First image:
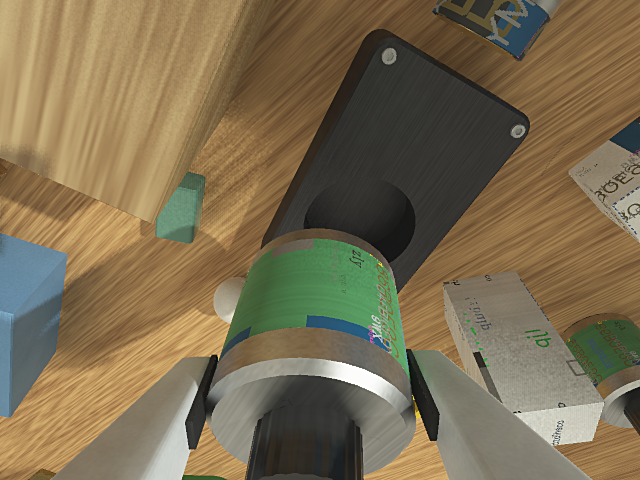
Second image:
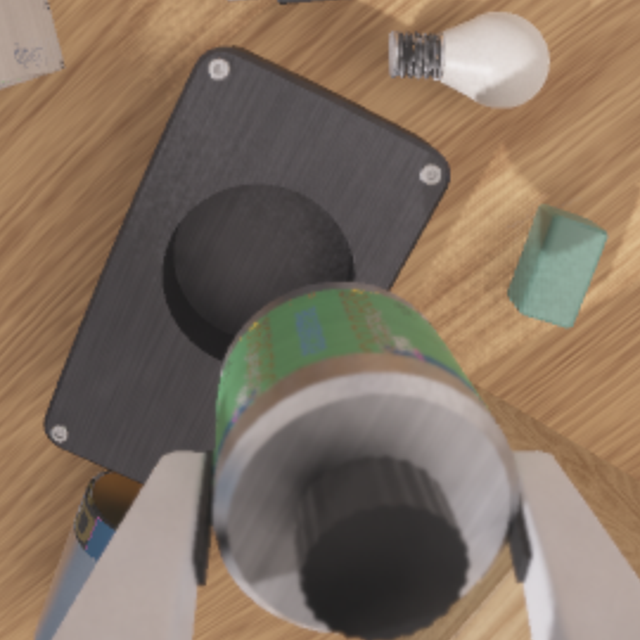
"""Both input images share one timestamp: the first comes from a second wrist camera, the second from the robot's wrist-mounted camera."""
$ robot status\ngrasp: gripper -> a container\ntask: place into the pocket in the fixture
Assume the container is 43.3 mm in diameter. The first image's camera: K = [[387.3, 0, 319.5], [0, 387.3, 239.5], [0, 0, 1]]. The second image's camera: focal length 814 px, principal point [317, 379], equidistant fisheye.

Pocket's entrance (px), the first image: [359, 228]
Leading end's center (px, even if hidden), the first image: [320, 285]
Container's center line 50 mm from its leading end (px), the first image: [306, 460]
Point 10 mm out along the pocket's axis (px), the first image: [361, 242]
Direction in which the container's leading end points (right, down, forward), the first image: [0.06, -0.57, 0.82]
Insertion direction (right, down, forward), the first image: [-0.01, -0.56, 0.83]
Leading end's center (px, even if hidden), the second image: [335, 390]
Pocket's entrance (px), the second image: [258, 279]
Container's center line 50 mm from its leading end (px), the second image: [377, 544]
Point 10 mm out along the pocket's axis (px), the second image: [255, 292]
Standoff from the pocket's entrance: 44.2 mm
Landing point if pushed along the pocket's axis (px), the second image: [327, 311]
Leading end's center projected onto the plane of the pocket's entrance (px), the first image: [319, 211]
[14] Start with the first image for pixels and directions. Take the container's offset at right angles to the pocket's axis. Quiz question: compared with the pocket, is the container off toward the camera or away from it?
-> Toward it
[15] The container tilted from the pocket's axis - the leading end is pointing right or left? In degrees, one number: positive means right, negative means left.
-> 4.0
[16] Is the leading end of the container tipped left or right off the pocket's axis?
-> Right
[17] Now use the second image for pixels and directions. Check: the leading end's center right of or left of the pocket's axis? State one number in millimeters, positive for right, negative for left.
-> 16.3
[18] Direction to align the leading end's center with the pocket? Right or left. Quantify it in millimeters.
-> Left, 16.3 mm
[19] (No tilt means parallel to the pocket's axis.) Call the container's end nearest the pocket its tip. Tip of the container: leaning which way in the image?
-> Left
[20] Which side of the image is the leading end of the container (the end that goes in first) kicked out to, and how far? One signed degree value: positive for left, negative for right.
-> 3.9°
